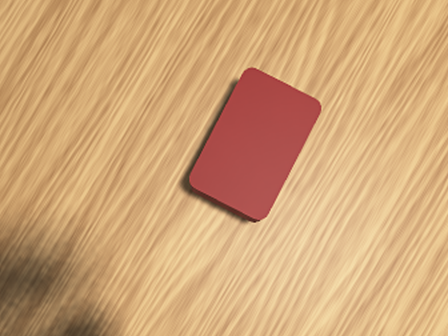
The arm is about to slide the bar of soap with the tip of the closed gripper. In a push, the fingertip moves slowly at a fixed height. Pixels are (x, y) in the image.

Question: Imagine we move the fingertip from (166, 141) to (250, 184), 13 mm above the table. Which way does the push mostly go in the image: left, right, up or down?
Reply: right

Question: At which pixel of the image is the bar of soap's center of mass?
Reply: (253, 147)

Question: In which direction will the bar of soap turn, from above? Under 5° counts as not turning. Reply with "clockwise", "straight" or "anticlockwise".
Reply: anticlockwise
